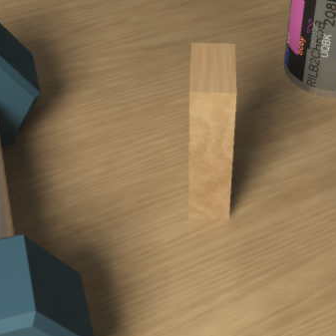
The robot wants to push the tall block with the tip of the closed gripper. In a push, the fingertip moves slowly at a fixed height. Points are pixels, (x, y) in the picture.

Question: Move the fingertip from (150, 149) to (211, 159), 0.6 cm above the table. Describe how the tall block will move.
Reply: It slides, and turns clockwise by about 40° (seen from above).
